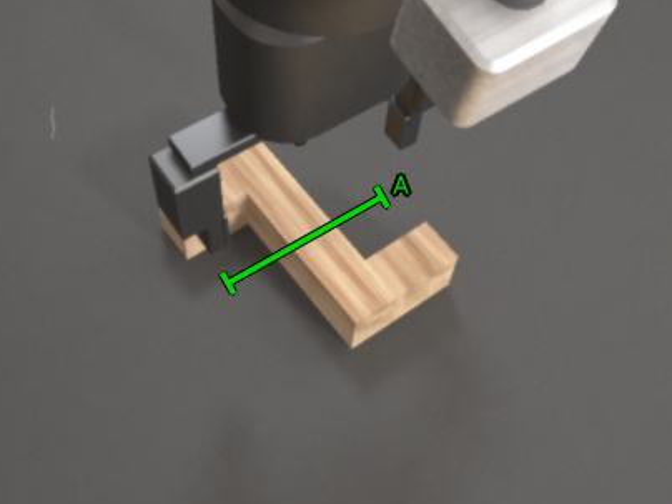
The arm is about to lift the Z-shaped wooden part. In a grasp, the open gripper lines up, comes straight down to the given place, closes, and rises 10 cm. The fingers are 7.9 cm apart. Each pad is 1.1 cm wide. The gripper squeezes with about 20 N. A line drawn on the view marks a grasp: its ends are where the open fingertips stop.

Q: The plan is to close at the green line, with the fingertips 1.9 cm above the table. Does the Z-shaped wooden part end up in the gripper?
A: Yes
